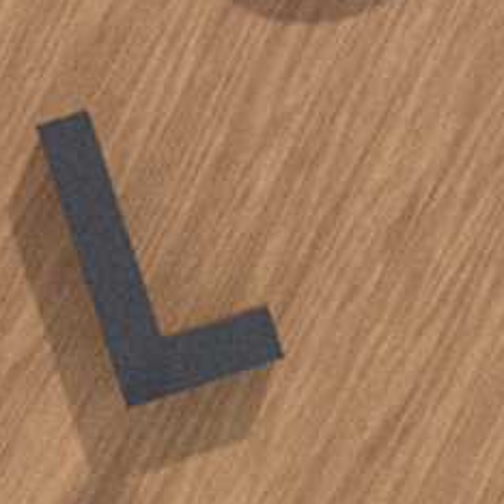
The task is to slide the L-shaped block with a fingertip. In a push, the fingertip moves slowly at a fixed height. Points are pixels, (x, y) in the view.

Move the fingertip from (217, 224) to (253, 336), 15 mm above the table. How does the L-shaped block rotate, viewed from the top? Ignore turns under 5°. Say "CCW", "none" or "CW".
CW

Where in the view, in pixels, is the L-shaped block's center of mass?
(139, 282)

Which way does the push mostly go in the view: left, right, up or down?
down
